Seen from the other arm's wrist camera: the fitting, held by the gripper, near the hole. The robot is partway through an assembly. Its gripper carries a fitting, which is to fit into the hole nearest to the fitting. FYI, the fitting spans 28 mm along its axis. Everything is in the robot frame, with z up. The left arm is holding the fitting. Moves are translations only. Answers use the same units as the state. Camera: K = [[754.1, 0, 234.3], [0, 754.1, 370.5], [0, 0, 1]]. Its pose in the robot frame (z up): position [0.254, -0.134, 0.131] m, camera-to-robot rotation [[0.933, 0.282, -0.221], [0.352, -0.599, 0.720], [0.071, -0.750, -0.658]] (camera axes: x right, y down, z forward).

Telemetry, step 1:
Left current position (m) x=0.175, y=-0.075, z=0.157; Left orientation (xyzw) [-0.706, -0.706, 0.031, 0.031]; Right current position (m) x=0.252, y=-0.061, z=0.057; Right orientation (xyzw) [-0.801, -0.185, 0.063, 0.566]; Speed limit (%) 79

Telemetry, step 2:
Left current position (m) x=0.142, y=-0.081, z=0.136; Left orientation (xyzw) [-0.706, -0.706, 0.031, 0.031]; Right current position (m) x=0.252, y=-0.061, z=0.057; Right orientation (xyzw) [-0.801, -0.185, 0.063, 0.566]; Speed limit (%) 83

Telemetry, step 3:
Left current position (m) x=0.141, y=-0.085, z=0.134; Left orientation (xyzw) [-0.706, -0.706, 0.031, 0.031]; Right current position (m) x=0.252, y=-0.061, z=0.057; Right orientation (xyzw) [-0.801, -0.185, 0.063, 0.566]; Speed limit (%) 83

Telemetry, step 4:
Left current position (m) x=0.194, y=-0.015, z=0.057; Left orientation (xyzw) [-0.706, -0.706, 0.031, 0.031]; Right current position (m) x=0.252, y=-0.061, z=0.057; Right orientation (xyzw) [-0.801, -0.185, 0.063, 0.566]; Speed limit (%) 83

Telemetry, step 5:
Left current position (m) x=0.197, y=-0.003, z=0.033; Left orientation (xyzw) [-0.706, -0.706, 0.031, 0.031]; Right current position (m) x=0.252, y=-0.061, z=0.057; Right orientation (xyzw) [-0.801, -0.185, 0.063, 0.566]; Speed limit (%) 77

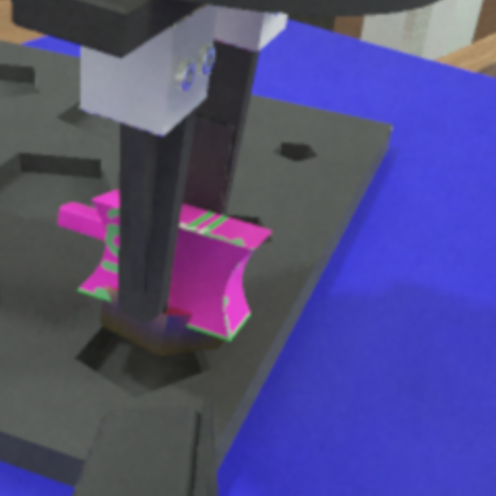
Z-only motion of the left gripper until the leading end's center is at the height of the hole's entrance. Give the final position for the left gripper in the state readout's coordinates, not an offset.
x=0.197, y=-0.003, z=0.029

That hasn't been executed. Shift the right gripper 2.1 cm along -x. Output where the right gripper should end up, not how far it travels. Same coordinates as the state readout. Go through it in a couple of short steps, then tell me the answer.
Now at x=0.252, y=-0.061, z=0.057
Move by x=-0.021, y=0.000, z=0.000
x: 0.252 - 0.021 = 0.231
y: -0.061 + 0.000 = -0.061
z: 0.057 + 0.000 = 0.057
So: x=0.231, y=-0.061, z=0.057

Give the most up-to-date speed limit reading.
77%
